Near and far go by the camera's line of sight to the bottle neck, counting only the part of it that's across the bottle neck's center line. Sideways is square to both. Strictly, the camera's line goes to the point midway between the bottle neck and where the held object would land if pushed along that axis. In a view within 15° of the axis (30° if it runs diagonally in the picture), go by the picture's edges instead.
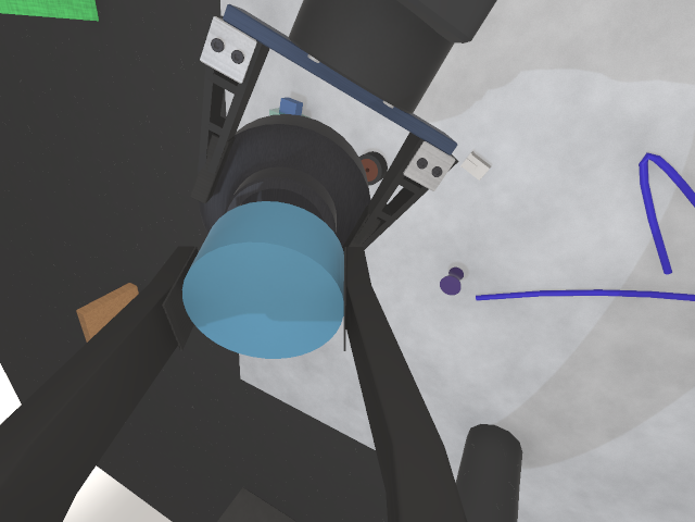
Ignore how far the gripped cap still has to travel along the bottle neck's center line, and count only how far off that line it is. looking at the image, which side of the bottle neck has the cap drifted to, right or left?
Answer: right
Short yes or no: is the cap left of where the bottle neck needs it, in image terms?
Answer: No
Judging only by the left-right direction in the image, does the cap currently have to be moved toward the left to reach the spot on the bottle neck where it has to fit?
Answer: Yes
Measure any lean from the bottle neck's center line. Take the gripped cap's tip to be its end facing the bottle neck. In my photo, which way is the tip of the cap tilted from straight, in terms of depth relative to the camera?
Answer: Toward the camera
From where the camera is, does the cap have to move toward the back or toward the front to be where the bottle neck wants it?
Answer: front
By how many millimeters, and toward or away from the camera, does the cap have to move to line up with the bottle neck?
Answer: 1 mm toward the camera.
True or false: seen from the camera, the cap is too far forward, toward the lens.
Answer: False
